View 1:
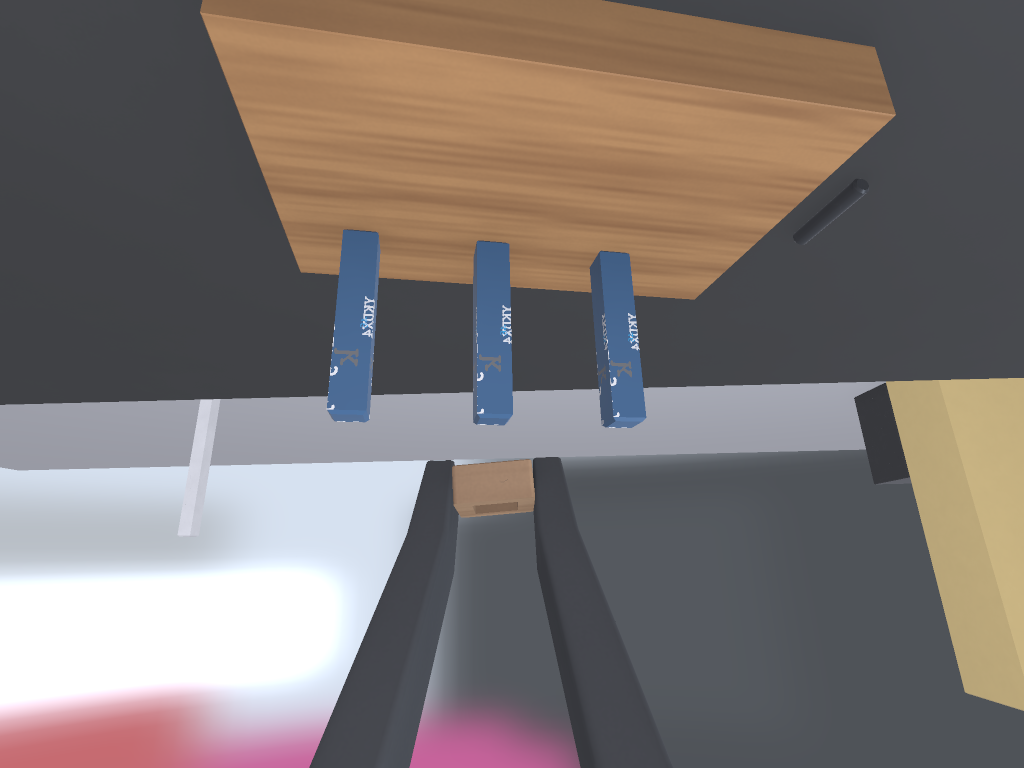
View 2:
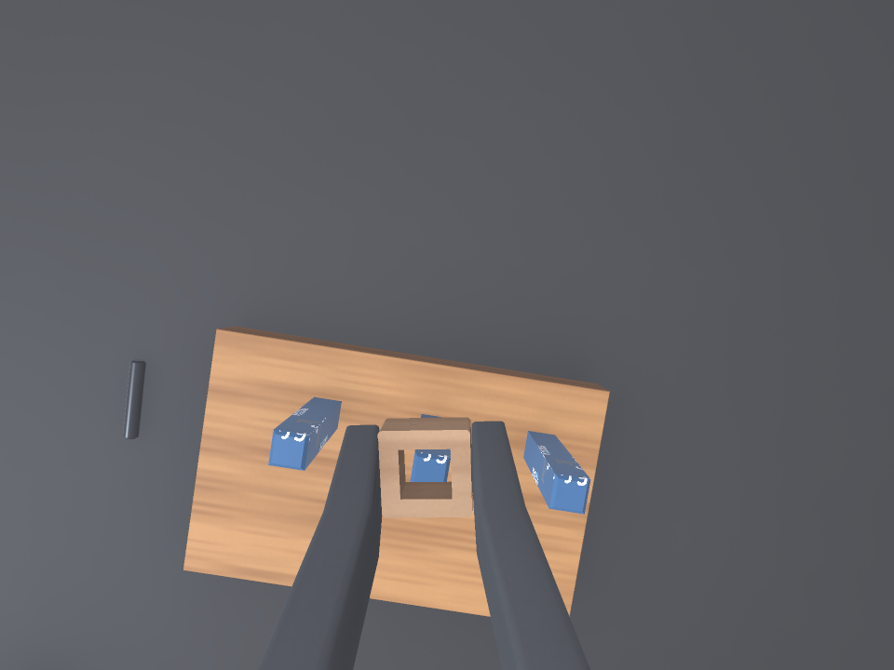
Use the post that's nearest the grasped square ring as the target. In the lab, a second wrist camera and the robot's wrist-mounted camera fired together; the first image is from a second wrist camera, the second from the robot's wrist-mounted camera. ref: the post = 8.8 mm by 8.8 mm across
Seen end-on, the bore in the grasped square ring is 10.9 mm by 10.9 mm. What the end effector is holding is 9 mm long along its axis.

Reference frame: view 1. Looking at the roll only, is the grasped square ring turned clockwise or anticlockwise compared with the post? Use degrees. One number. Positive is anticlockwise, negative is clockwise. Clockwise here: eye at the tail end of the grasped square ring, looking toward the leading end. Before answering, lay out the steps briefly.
Across its leading end, its midline runs from [455, 475] to [530, 468]
Matched to the post, that would run from [455, 473] to [529, 470]
So it's rolled about 11° anticlockwise
Final answer: +11
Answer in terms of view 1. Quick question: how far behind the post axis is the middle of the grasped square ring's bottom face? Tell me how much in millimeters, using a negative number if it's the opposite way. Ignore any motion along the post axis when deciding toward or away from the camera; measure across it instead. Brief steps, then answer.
View 1: leading end at [493, 471], post at [492, 421]
View 2: leading end at [428, 458], post at [429, 473]
Let g be the gap along the axis, d the offset away from view 1's camera, and s the offset to the right in view 1
s ≈ 0.1 mm
In view 1 it looks 12.7 mm out along the axis: 0.97 g + 0.24 d = 12.7
In view 2 it looks -3.1 mm out along the axis: 0.28 g - 0.96 d + 0.05 s = -3.1
Solving: g = 11.5 mm, d = 6.6 mm
Final answer: +6.6
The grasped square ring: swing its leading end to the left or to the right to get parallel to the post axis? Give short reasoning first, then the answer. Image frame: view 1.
Leading end at [493, 471]
10 mm back along its center line: [496, 511]
If it were straight, that would be at [493, 512]
The difference has a component of 2.4 px to the right
At about 4.04 px/mm, that's 2.4 / 4.04 = 0.6 mm
Its tail end leans asin(0.6 / 10) = 3° that way, so its leading end points to the left
Final answer: right
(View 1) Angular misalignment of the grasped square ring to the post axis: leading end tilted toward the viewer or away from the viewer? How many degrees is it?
6° away
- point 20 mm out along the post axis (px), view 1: [493, 503]
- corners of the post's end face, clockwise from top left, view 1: [480, 417], [509, 418], [504, 425], [476, 424]
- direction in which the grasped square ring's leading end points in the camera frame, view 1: [-0.08, -0.91, 0.40]
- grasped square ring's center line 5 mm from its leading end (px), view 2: [427, 467]
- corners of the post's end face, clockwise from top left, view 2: [417, 456], [446, 461], [442, 489], [413, 485]
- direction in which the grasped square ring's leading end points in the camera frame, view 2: [0.05, -0.16, 0.99]
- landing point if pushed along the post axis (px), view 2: [429, 446]
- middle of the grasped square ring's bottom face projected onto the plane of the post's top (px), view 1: [492, 427]
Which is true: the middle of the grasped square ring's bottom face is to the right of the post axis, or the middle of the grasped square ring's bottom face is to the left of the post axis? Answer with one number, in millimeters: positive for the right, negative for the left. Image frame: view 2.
-0.5
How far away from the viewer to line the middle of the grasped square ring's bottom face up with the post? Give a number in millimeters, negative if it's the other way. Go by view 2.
+6.6
